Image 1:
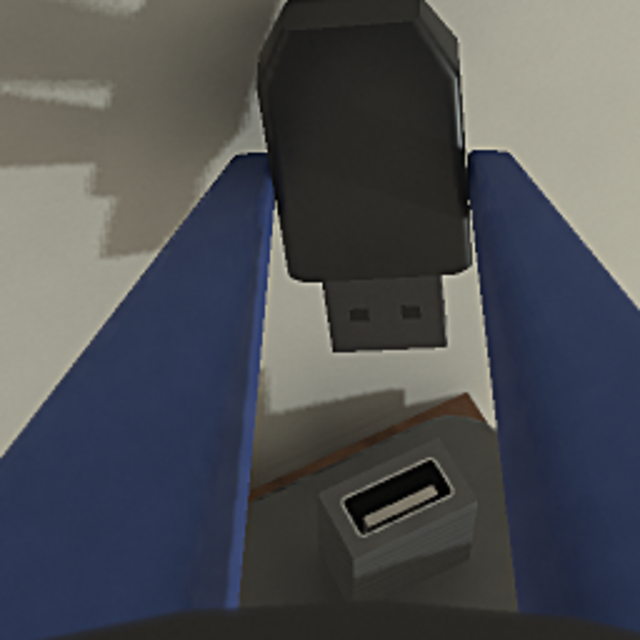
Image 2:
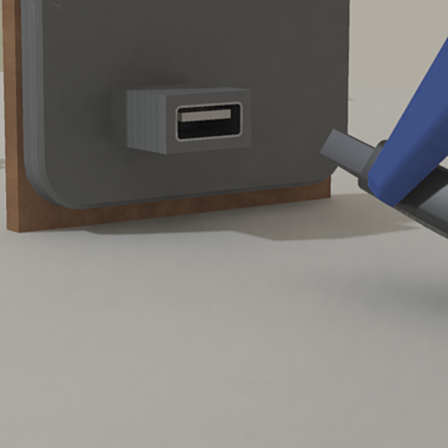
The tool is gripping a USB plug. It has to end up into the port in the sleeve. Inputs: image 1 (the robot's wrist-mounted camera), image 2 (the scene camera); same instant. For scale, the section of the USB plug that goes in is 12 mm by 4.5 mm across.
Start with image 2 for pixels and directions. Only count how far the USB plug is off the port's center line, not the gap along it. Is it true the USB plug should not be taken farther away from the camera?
Yes

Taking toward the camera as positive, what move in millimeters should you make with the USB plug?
1.2 mm

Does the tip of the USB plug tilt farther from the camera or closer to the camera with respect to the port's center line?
closer

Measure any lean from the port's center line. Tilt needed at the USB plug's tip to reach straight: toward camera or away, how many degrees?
Away, 2°

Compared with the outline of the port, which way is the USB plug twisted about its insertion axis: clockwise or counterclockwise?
It's twisted clockwise.

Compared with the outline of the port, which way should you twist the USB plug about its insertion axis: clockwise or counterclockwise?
Twist it counterclockwise.
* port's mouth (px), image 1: [397, 496]
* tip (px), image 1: [389, 336]
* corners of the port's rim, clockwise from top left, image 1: [341, 500], [432, 458], [453, 493], [361, 536]
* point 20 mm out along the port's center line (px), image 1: [402, 416]
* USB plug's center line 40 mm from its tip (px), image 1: [353, 29]
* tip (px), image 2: [350, 156]
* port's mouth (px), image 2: [209, 121]
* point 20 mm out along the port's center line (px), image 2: [284, 132]
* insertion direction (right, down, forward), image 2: [-0.51, -0.14, 0.85]
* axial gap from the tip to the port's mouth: 3.45 cm
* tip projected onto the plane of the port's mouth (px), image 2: [213, 134]
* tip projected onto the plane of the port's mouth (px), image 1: [382, 484]
